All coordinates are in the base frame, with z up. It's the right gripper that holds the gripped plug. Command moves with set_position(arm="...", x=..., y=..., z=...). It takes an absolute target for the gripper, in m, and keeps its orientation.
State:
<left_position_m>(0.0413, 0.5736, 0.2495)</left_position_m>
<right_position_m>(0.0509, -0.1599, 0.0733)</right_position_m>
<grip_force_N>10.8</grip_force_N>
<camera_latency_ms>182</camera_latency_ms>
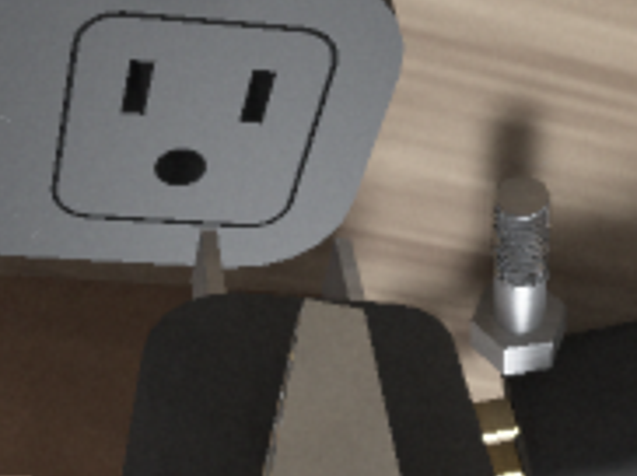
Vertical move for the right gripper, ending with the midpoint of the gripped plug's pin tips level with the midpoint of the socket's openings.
set_position(arm="right", x=0.0509, y=-0.1599, z=0.0501)
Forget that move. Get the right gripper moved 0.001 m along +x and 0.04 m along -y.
set_position(arm="right", x=0.0519, y=-0.1999, z=0.0733)
